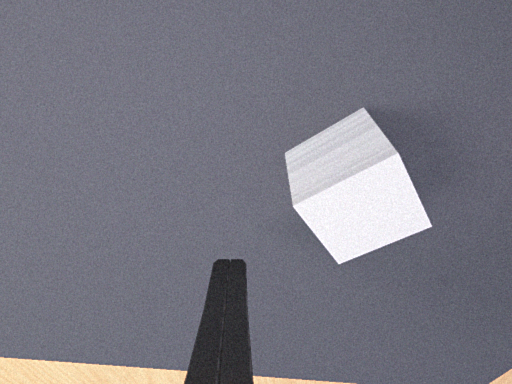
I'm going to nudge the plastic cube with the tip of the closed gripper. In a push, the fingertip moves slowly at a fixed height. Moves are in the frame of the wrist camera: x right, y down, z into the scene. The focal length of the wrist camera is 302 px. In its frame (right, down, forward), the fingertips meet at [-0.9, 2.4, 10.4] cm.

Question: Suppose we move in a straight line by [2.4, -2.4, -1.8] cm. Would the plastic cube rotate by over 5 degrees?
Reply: Yes
